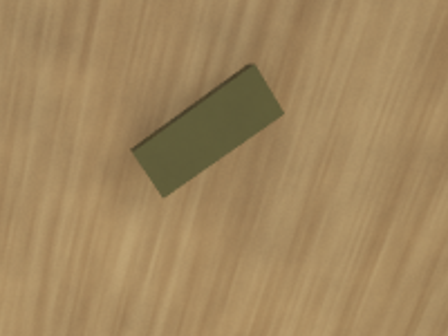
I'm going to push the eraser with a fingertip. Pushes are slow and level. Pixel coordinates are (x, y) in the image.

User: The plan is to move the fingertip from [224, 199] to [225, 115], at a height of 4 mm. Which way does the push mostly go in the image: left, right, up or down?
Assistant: up

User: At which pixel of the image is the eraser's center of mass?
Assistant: [204, 132]

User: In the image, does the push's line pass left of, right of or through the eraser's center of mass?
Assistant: Right of it

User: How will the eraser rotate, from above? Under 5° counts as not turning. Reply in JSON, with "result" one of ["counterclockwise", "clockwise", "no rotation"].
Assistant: {"result": "counterclockwise"}
